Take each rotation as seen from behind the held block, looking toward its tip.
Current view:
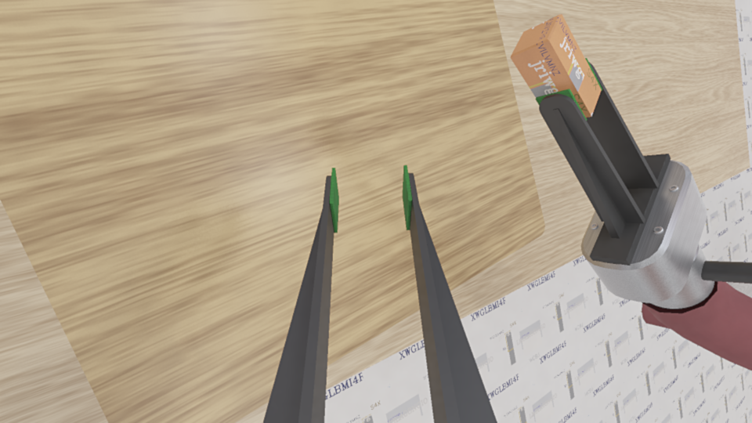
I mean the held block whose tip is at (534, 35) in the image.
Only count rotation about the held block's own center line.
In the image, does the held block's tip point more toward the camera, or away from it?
Toward
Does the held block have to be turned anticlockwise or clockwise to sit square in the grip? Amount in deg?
4.8° anticlockwise
